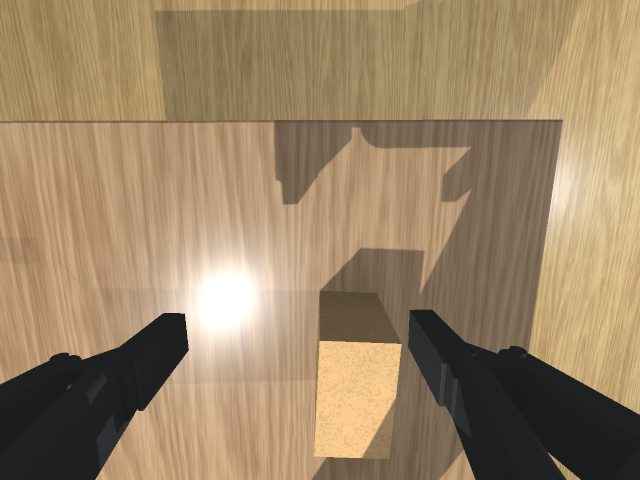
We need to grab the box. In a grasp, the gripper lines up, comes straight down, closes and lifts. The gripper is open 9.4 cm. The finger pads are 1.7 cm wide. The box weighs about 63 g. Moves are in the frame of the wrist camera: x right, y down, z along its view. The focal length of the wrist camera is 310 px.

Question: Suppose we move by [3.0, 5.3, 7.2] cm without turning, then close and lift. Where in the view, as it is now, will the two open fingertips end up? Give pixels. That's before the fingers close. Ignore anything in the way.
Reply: [279, 380] and [422, 378]

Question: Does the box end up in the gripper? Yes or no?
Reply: Yes

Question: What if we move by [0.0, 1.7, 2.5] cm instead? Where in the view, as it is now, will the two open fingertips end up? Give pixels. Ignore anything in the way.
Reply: [208, 351] and [394, 348]

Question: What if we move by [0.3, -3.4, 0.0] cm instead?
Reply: [195, 252] and [416, 248]
